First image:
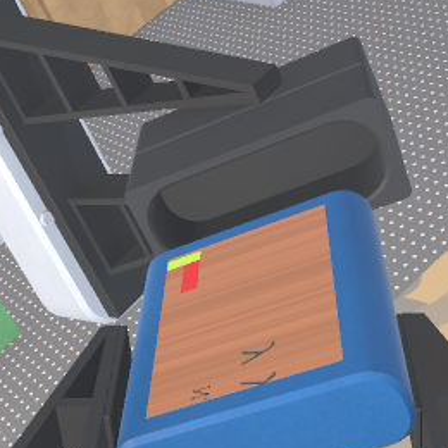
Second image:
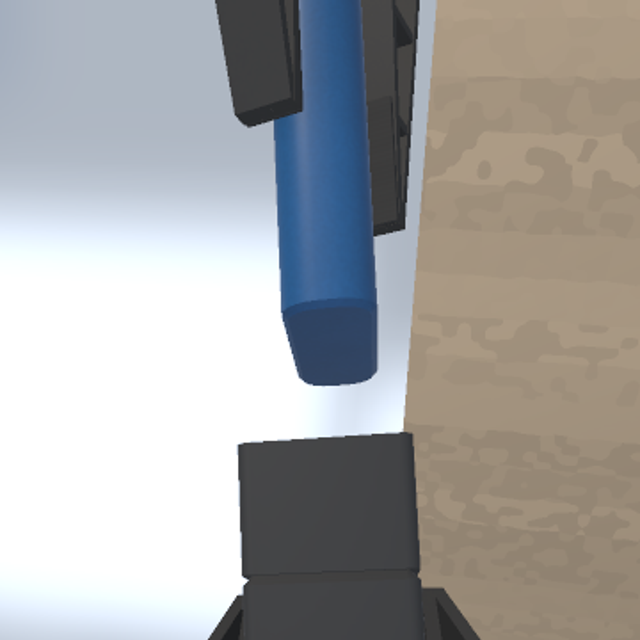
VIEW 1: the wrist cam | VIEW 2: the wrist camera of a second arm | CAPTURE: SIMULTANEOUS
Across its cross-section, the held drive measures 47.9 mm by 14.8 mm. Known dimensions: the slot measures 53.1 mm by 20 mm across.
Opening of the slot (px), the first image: [264, 194]
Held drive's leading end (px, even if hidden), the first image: [258, 250]
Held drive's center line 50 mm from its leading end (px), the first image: [258, 404]
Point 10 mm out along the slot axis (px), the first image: [264, 216]
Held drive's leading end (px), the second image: [334, 351]
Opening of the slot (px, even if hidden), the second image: [331, 473]
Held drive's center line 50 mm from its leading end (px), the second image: [321, 80]
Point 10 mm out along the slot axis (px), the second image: [329, 416]
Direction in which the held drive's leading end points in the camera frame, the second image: [0.03, 0.99, -0.13]
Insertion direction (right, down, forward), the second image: [0.03, 0.99, -0.13]
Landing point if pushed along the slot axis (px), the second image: [339, 470]
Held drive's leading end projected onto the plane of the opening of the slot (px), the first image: [258, 202]
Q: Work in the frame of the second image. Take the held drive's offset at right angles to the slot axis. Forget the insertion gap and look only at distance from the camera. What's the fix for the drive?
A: Move it away from the camera.
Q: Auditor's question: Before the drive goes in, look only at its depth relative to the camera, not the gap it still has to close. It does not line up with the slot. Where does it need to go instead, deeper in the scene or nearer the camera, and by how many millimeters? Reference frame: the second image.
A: Deeper in the scene, 2.0 mm
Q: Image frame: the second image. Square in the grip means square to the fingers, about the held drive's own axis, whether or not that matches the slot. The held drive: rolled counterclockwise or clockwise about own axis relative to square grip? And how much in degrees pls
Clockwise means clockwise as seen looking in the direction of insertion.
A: Counterclockwise, 19°
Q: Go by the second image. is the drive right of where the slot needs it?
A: yes
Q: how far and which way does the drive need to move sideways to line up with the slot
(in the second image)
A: 1.3 mm left
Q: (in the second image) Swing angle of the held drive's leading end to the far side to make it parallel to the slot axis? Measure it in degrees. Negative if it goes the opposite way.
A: 0
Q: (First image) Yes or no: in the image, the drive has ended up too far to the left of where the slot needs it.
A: Yes
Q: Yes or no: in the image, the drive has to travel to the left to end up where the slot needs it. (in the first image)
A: No
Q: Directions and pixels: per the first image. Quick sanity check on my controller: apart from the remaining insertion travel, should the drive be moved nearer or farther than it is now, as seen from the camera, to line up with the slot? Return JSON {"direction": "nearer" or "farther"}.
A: {"direction": "nearer"}
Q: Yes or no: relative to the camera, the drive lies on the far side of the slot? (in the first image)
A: Yes
